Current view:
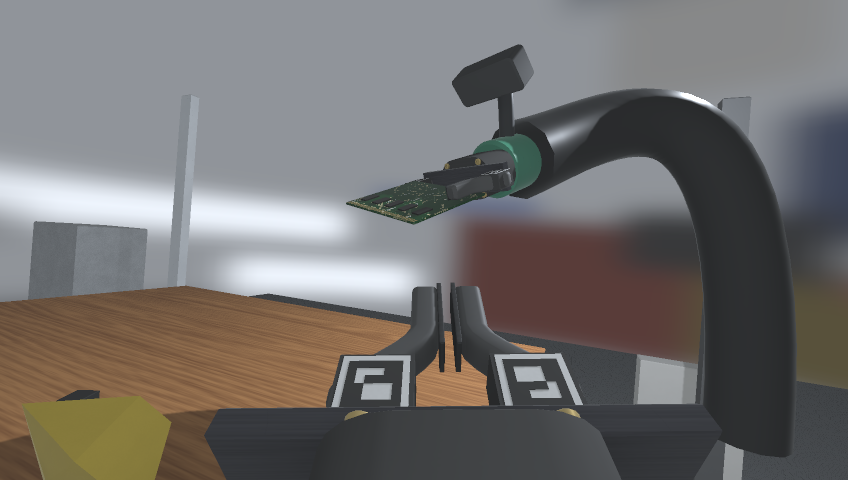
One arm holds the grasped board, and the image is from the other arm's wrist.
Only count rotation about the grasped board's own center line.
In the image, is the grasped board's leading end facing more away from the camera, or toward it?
Toward
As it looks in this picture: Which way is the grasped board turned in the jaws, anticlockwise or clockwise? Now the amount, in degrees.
Clockwise, 11 degrees
